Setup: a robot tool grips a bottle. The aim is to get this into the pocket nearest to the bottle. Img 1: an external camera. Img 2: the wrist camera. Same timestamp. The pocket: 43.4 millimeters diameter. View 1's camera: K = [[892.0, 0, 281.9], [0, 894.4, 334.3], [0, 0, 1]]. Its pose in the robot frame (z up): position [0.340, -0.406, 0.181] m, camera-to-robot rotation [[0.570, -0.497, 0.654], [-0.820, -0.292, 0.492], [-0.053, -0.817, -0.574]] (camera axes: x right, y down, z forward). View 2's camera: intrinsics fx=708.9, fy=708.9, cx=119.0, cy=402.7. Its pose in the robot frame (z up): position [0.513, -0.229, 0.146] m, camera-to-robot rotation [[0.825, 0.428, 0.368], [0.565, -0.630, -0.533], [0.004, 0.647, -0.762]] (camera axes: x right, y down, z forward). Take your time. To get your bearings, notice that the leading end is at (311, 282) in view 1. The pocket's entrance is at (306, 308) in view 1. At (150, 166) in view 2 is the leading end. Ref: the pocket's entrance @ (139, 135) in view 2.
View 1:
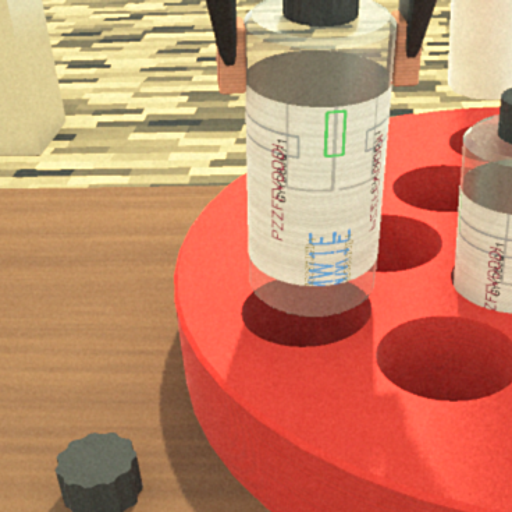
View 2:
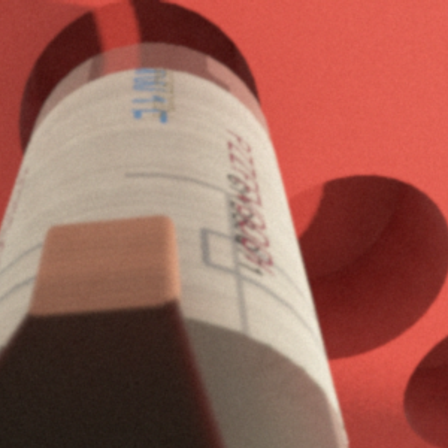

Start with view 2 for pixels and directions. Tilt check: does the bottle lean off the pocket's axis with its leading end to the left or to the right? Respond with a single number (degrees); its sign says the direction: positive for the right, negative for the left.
3
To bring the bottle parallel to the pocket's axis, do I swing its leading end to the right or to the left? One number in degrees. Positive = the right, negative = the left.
-3
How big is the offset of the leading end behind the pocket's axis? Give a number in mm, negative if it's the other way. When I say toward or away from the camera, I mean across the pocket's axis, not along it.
2
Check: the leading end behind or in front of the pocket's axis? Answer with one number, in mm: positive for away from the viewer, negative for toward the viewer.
2
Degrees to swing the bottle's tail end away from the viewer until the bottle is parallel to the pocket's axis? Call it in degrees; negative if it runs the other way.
-3
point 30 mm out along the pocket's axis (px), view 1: (302, 228)
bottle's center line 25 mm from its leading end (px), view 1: (313, 216)
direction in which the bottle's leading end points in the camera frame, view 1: [-0.01, 0.79, 0.62]
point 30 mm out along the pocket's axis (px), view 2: (145, 208)
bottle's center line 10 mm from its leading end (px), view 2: (149, 194)
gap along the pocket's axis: 9 mm
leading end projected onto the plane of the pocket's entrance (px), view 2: (148, 147)
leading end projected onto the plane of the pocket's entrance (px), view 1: (312, 305)
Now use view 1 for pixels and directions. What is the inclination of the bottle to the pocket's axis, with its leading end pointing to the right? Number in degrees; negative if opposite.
-3
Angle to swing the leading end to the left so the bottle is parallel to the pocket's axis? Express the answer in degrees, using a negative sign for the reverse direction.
-3
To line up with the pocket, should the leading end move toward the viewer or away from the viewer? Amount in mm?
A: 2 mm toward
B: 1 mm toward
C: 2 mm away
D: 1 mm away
A
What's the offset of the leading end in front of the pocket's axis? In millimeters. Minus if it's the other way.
-2
